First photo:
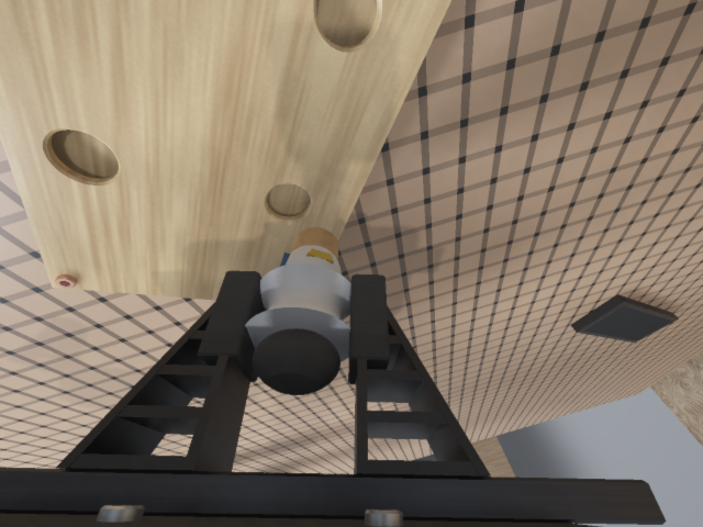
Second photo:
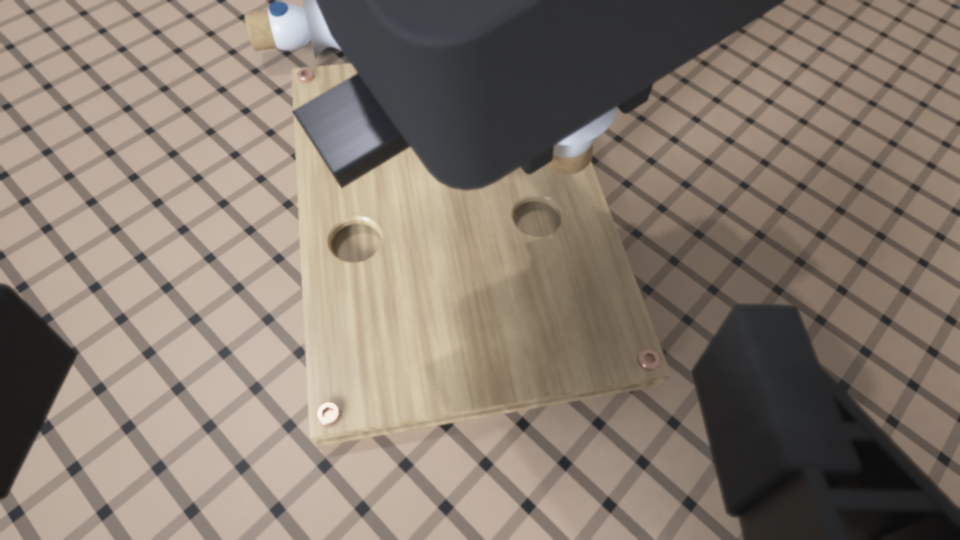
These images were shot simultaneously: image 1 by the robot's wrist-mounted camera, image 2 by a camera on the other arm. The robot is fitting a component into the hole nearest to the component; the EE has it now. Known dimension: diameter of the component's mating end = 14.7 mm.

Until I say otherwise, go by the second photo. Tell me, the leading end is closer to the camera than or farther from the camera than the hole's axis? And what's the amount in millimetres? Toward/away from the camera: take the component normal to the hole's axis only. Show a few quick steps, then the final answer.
The second photo: leading end at [568, 155], hole at [537, 215]
The first photo: leading end at [316, 244], hole at [289, 203]
Let g be the gap along the axis, d the offset away from the second photo's camera, and s the offset to the right in the second photo
s ≈ 4.8 mm
In the second photo it looks 20.1 mm out along the axis: 0.6 g + 0.8 d - 0.02 s = 20.1
In the first photo it looks 13.4 mm out along the axis: 0.56 g - 0.59 d + 0.58 s = 13.4
Solving: g = 25.4 mm, d = 6.2 mm
Answer: Farther, 6.2 mm
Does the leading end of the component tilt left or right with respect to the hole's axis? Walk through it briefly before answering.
Leading end at [568, 155]
10 mm back along its center line: [568, 135]
If it were straight, that would be at [574, 133]
The difference has a component of 5.8 px left
At about 3.39 px/mm, that's 5.8 / 3.39 = 1.7 mm
Its back end leans asin(1.7 / 10) = 10° that way, so its leading end points right
Answer: Right
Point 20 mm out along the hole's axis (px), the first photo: [291, 237]
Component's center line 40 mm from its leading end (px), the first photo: [298, 354]
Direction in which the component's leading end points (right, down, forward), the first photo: [0.01, -0.68, 0.73]
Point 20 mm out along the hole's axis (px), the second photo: [546, 178]
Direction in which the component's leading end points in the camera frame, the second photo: [0.15, 0.43, 0.89]
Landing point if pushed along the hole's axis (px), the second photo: [554, 204]
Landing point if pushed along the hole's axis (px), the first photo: [309, 200]
